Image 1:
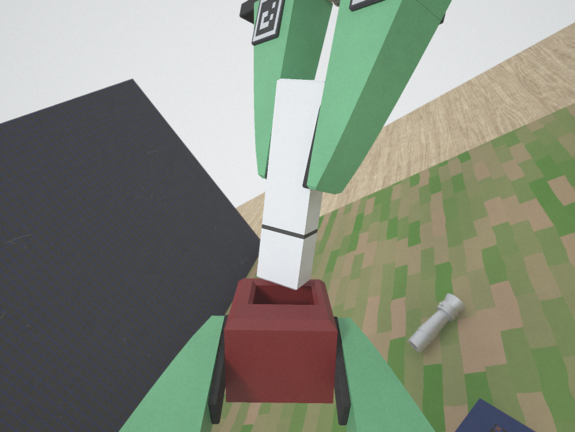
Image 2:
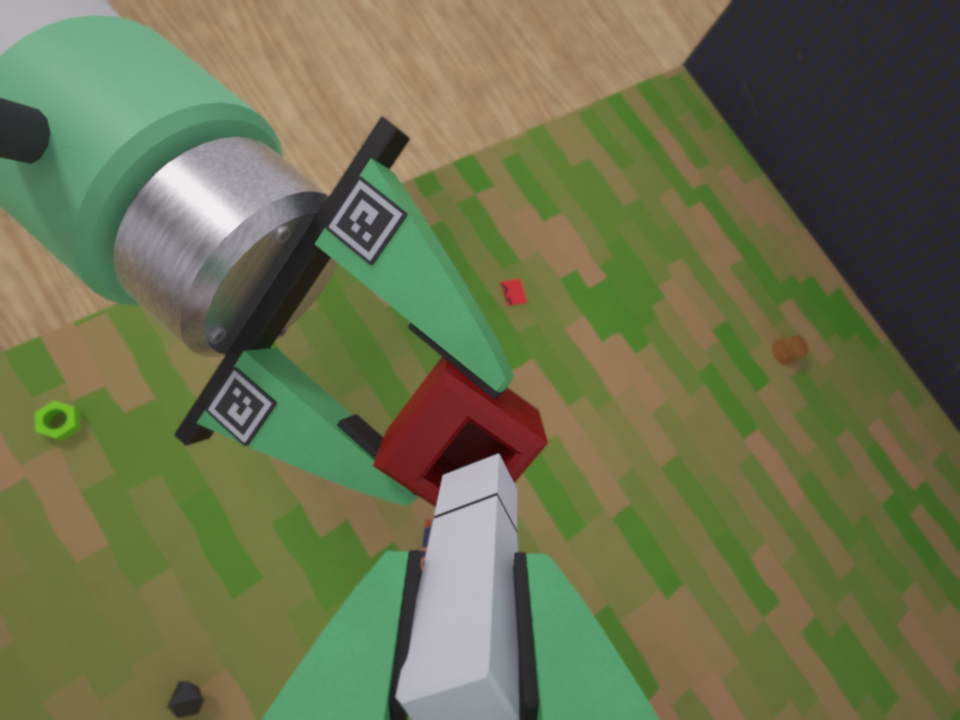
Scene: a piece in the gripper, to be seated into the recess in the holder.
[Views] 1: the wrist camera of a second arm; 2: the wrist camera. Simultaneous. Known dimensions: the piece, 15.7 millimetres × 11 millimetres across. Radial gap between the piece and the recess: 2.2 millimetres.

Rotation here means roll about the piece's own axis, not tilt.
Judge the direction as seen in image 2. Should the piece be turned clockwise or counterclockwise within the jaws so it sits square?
clockwise

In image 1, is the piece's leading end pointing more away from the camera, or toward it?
away

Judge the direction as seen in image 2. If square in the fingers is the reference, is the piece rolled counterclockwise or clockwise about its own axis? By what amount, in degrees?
27 degrees counterclockwise
